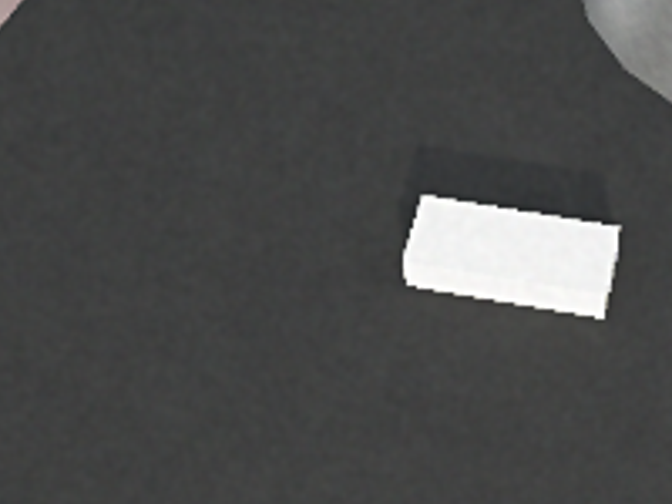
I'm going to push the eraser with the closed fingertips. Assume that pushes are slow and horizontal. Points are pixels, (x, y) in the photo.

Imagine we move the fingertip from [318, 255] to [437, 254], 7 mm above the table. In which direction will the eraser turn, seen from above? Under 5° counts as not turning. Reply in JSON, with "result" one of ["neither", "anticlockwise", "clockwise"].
{"result": "neither"}
